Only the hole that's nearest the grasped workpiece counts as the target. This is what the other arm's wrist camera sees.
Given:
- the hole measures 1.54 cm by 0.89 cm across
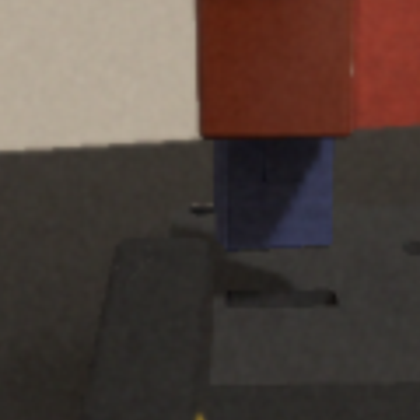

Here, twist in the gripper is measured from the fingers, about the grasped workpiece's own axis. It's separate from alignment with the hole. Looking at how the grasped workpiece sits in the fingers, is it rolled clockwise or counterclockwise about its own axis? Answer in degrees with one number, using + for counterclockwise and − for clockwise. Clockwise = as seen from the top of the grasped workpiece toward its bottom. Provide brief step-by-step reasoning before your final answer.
Across its bottom, its midline runs from (219, 245) to (325, 239)
Square in the fingers, that would run from (218, 242) to (327, 241)
So it's rolled about 11° counterclockwise
=> 11
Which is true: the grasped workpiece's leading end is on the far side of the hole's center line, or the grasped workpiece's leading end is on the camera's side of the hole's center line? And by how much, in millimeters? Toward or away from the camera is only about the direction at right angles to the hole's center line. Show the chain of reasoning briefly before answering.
Bottom at (272, 242), hole at (281, 298)
Gap along the axis ≈ 7.6 mm
Pushed straight in, it lands at (273, 295)
Its miss has a component of 3.1 px away from the camera
Scale that way ≈ 1.95 px/mm
Offset = 3.1 / 1.95 = 1.6 mm
=> 1.6 mm to the far side
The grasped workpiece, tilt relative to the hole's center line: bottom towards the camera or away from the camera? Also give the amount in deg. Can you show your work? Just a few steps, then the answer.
If it were straight, the grasped workpiece would be seen about 77° from end-on
It's seen about 77° from end-on
Its top leans 77 - 77 = 0°
=> 0 degrees
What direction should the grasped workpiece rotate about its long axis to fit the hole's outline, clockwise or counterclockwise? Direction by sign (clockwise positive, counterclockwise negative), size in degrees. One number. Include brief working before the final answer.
Across its bottom, its midline runs from (219, 245) to (325, 239)
Matched to the hole, that would run from (218, 242) to (327, 241)
So it's rolled about 11° counterclockwise
=> 11
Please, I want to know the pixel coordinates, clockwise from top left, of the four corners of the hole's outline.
(226, 290), (333, 289), (339, 306), (226, 308)
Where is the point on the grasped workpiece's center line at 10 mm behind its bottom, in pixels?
(272, 170)
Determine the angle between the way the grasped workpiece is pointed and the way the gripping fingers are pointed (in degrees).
0
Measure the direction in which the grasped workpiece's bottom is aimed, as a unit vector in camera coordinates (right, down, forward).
[0.00, 0.96, 0.29]
